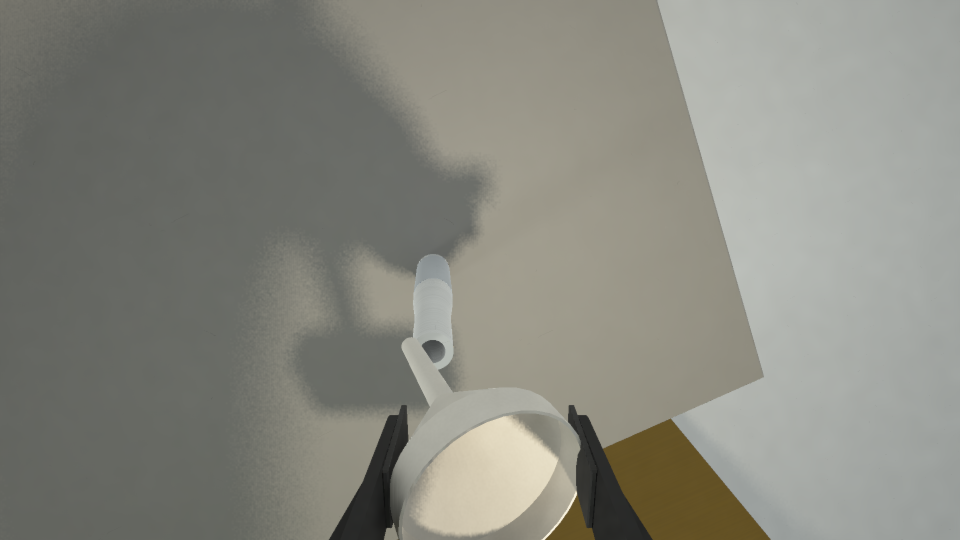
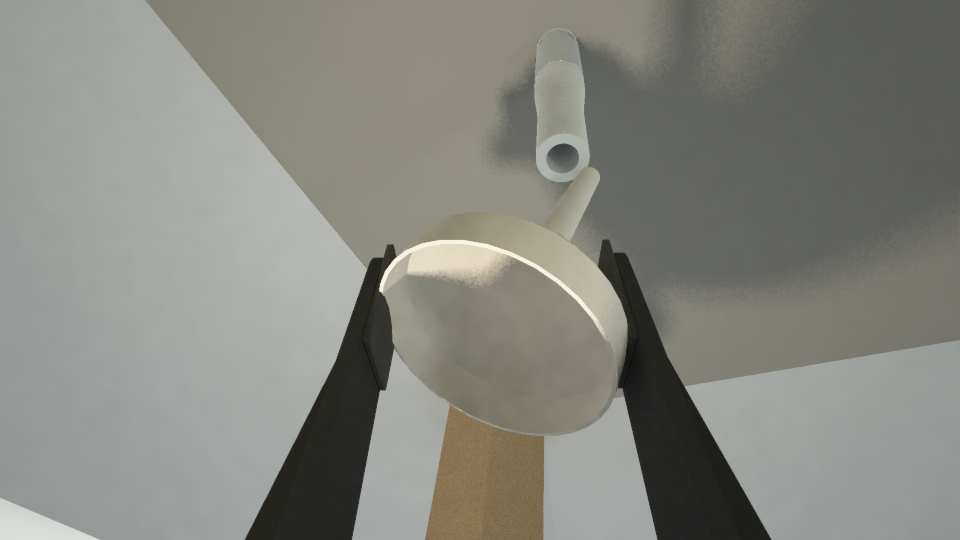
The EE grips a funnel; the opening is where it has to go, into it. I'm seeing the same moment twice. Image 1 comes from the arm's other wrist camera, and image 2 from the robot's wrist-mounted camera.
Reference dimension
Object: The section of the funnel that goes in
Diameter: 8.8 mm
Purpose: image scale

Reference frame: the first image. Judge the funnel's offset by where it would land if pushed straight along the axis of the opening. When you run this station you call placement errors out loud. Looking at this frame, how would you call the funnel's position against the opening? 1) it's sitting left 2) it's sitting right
1

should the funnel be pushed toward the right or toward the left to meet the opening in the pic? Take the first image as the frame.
toward the right

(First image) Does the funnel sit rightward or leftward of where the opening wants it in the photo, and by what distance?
Leftward, 9.2 mm

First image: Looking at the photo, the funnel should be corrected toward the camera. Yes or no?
No

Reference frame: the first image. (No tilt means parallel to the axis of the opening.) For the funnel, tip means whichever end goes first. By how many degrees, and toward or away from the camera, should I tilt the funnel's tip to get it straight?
2 degrees, away from the camera.

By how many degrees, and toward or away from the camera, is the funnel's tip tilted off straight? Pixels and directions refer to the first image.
2 degrees, toward the camera.

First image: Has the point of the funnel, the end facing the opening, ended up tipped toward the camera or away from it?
Toward the camera

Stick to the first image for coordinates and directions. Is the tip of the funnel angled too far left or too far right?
Too far left
